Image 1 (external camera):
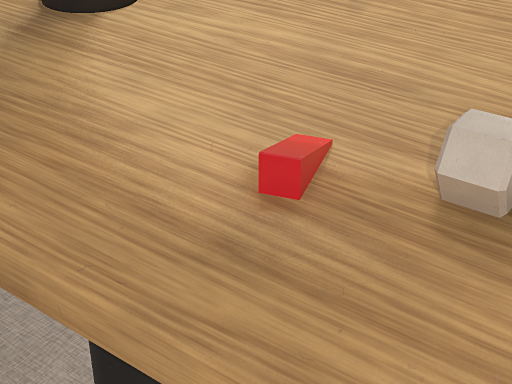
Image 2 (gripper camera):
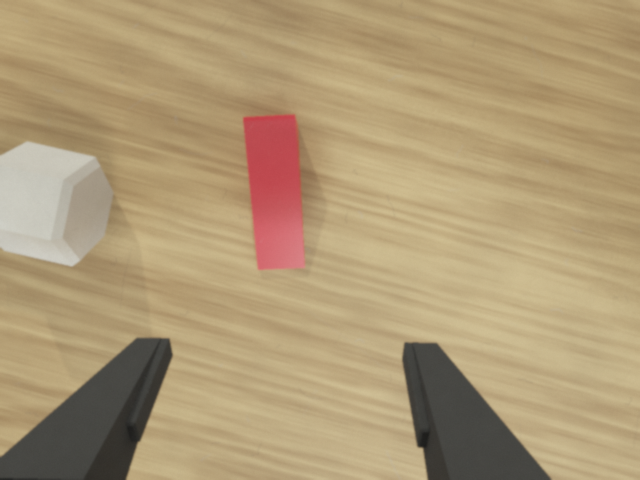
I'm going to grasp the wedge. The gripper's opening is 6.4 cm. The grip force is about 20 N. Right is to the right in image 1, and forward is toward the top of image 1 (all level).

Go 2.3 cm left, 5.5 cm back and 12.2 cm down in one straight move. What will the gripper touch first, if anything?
The table
